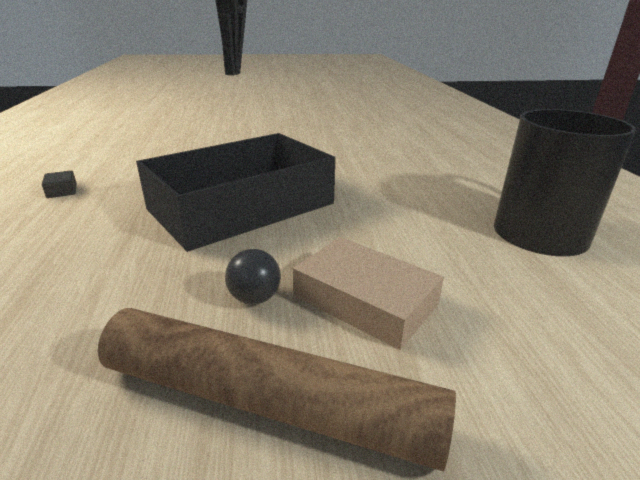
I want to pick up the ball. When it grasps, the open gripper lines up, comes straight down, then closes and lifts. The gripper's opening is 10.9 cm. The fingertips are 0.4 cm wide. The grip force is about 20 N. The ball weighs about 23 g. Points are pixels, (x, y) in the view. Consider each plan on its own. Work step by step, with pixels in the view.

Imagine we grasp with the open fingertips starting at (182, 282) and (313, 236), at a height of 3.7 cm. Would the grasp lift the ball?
Way in: clear.
The fingers overlap it by 0.5 cm from their tips.
They meet a corner or a slope.
That's too steep for friction to hold.
Answer: No

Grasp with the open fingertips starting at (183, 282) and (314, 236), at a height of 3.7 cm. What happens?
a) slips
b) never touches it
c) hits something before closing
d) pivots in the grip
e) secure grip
Way in: clear.
The fingers overlap it by 0.5 cm from their tips.
They meet a corner or a slope.
That's too steep for friction to hold.
Answer: a

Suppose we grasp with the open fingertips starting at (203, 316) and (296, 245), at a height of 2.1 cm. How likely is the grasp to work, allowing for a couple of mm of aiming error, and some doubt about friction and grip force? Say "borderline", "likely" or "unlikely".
Way in: clear.
The fingers overlap it by 2.1 cm from their tips.
Width at the pads: 4.1 cm
Once gripped, the pads press on it head-on.
Weight: about 23 g
Center of mass: (253, 276), 0.2 cm horizontally from the middle of where it's gripped
The pads can hold that.
Answer: likely
